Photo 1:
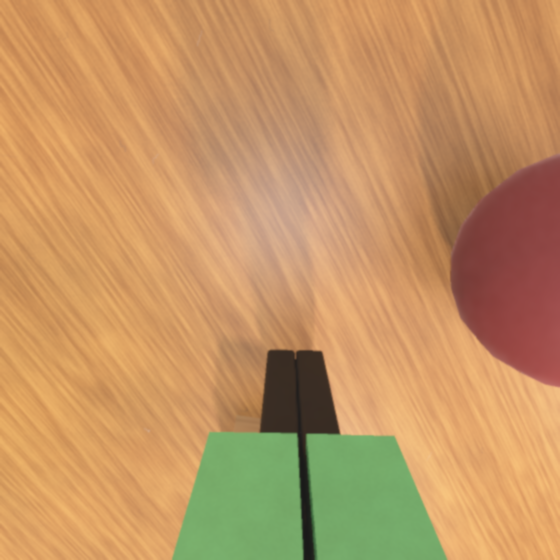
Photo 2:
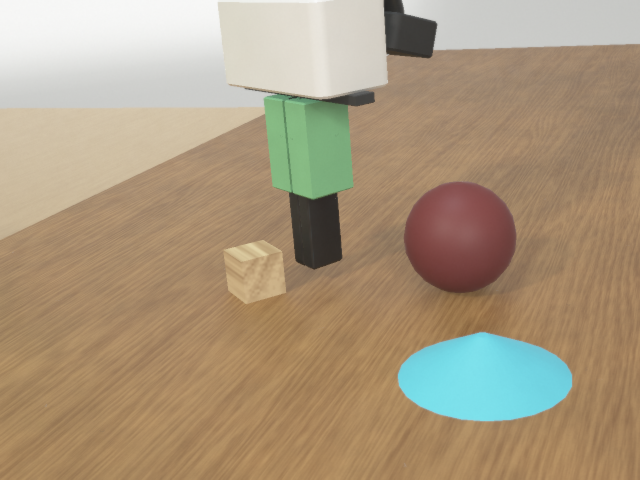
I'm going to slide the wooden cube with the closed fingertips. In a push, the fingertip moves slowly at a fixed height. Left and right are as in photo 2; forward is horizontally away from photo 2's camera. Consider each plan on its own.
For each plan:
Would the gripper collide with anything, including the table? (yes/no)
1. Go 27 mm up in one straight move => no
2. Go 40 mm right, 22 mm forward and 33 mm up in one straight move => no
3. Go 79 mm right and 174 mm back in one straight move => yes
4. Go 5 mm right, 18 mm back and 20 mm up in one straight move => no
